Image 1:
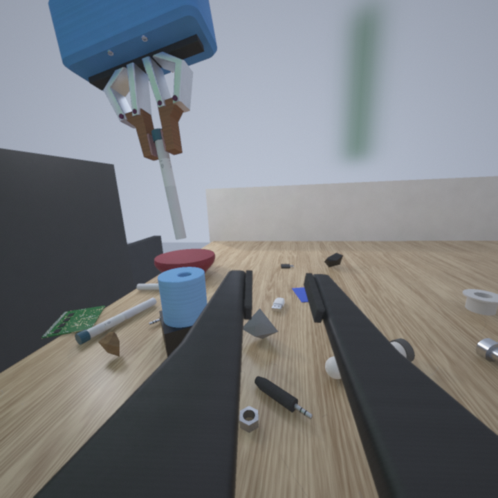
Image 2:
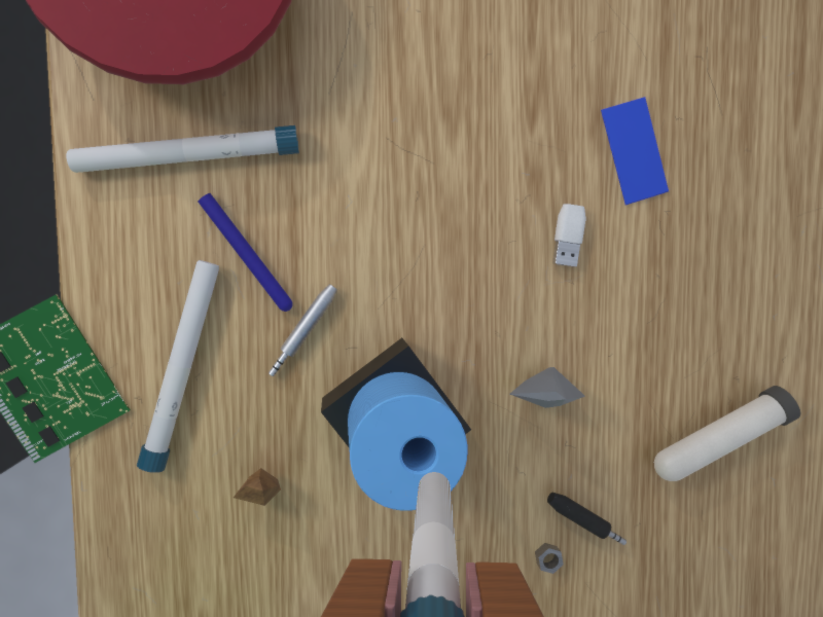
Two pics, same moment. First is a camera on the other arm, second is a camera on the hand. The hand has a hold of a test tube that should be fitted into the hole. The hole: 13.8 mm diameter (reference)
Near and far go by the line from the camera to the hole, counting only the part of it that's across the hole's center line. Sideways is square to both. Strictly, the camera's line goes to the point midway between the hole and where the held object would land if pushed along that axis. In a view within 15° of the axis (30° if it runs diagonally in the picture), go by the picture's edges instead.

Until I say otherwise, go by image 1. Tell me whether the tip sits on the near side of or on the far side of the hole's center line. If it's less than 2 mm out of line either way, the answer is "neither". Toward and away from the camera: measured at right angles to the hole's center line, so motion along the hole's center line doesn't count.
neither
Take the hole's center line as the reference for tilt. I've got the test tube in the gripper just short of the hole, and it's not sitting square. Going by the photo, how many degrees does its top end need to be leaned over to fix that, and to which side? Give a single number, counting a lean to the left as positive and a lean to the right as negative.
-5.3°
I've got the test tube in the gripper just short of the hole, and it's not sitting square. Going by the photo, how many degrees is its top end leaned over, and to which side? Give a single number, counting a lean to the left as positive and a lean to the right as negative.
5.3°
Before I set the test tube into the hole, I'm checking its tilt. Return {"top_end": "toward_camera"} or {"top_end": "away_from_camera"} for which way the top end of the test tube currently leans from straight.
{"top_end": "away_from_camera"}
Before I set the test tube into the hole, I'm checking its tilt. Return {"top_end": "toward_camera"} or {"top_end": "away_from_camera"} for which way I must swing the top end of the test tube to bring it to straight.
{"top_end": "toward_camera"}
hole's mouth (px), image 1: (184, 274)
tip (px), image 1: (181, 239)
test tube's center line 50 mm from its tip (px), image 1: (170, 188)
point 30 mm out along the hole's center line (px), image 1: (181, 245)
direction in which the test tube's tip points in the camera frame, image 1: [0.18, 0.98, 0.10]
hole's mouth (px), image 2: (419, 455)
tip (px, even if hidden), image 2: (434, 487)
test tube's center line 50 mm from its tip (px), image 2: (433, 541)
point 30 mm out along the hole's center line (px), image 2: (431, 483)
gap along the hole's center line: 36.7 mm
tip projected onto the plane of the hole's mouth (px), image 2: (419, 452)
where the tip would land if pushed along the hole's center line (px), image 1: (185, 273)
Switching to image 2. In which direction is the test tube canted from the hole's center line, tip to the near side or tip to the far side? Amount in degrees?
far side, 9.4°
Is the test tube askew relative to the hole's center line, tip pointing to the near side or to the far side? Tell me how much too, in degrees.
far side, 9.4°
